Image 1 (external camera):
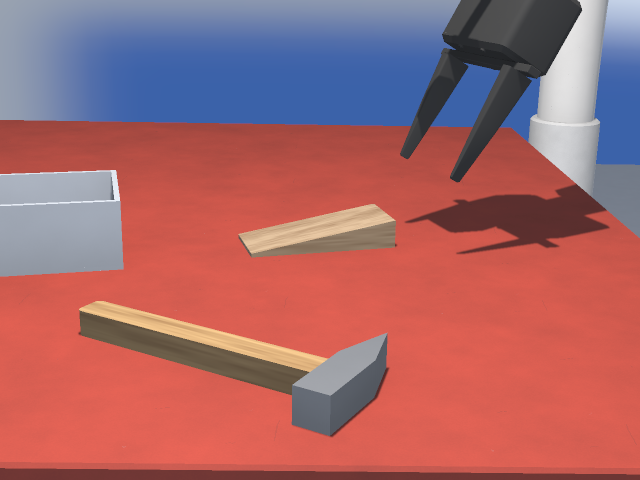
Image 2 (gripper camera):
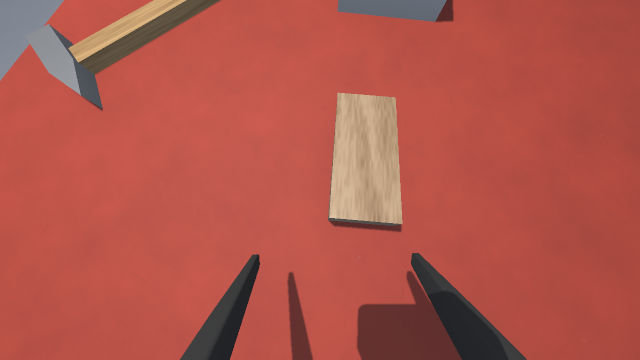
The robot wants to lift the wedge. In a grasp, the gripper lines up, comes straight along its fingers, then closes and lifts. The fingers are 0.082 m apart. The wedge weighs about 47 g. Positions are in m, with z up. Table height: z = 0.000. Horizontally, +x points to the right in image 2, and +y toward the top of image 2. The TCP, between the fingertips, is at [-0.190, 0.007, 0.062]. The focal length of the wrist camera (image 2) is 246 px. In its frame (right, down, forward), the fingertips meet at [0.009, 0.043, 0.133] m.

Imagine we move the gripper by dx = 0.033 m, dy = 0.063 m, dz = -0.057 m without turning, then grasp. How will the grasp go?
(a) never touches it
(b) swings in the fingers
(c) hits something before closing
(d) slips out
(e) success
e
